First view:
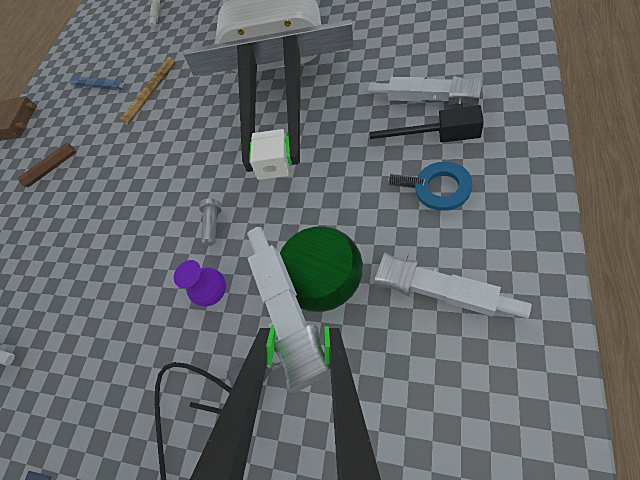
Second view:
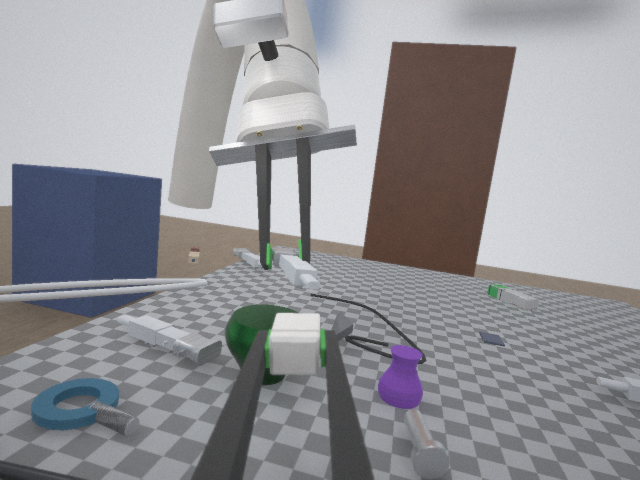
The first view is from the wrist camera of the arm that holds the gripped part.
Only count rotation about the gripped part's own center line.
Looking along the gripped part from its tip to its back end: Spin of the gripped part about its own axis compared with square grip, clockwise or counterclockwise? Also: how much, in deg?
clockwise, 18°
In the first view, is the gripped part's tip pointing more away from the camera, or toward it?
away
